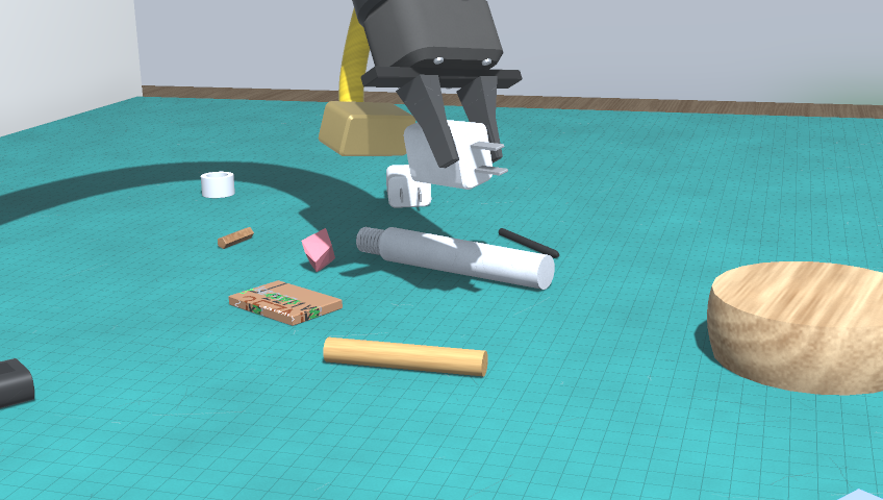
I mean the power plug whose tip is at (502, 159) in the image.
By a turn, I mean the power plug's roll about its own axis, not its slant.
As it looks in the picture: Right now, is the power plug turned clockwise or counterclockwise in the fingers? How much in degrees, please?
16.2° counterclockwise

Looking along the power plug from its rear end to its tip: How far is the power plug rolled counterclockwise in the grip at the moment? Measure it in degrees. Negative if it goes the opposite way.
-16.2

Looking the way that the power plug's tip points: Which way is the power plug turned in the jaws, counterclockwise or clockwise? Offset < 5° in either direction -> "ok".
Clockwise

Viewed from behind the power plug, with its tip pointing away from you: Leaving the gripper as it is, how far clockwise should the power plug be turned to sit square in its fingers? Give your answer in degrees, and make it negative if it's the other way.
-16.2
